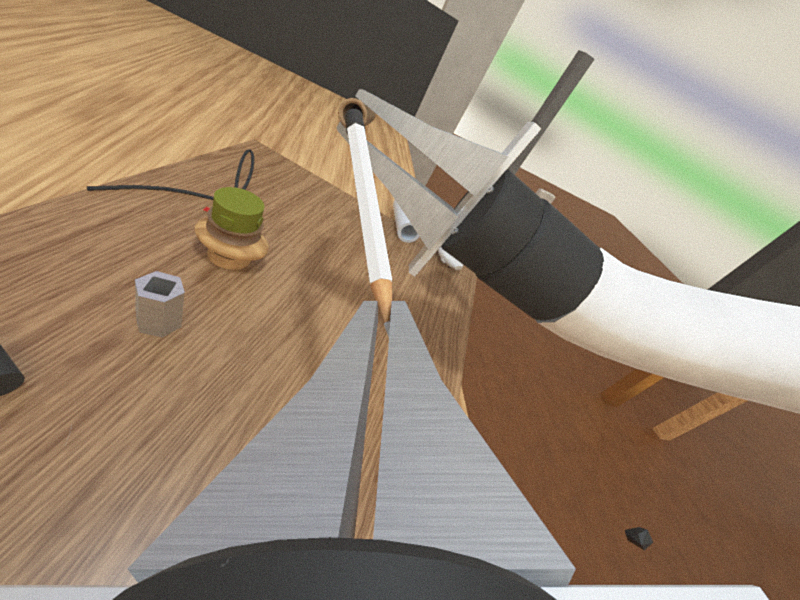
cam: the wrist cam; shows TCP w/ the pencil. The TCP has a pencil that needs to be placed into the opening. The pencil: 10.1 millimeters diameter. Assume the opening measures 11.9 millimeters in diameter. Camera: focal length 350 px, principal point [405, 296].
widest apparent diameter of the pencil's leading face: 15 px
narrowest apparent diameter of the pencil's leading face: 14 px
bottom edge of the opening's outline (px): [353, 126]
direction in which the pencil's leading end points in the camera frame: [-0.17, -0.86, 0.47]
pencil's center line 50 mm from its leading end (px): [364, 180]
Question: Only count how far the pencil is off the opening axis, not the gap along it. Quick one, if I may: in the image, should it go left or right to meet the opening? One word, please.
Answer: left
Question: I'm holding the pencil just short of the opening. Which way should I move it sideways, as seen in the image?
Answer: Left.
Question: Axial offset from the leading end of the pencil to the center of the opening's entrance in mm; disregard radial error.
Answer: Can't tell exactly when looking along the axis: probably 0 to 14 mm. A side view would settle it.
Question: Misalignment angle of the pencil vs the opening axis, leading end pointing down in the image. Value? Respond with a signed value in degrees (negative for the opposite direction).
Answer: -31.9
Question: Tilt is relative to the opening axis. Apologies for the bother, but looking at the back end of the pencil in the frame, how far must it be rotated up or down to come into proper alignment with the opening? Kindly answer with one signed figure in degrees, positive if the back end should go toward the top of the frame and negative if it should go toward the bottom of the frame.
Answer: +31.9°
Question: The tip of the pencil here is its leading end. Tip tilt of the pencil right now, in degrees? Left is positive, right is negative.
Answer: +9.9°
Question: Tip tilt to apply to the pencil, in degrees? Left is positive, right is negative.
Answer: -9.9°
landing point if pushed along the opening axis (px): [355, 116]
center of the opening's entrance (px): [352, 114]
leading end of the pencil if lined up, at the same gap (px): [350, 115]
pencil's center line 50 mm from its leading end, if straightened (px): [338, 120]
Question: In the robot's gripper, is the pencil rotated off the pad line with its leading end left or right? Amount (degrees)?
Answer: left, 10.0°
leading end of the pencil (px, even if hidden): [353, 116]
